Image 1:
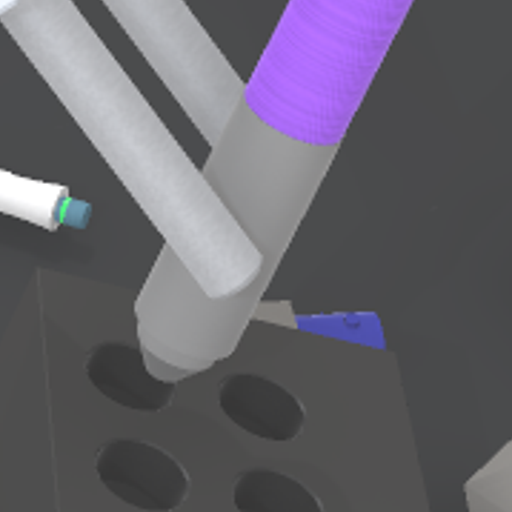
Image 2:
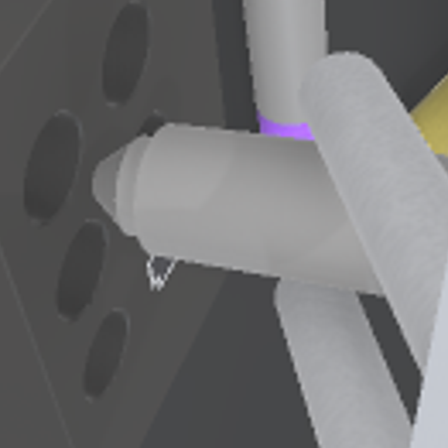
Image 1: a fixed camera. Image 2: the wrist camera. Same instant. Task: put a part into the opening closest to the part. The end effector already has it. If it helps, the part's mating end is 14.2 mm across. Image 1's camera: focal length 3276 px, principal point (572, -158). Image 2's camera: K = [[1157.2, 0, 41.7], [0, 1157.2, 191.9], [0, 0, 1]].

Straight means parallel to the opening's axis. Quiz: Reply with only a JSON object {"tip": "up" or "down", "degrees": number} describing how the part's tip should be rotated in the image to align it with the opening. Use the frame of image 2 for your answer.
{"tip": "up", "degrees": 6}
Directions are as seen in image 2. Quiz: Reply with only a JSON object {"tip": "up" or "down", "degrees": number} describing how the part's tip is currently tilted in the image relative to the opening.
{"tip": "down", "degrees": 6}
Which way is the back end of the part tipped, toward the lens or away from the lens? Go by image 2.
Toward the lens
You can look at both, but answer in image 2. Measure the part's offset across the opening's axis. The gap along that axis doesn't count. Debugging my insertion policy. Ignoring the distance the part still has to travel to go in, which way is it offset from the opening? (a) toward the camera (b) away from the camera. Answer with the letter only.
b
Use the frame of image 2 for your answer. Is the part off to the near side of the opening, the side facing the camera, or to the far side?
far
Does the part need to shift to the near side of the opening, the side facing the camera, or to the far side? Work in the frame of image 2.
near
